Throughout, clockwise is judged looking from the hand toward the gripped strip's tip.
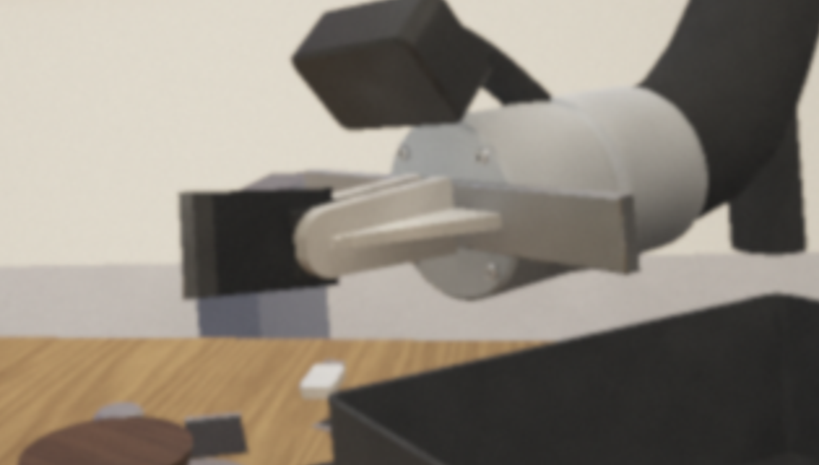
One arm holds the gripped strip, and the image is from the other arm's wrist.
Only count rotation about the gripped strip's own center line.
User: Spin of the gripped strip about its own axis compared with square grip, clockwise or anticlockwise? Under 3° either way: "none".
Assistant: clockwise
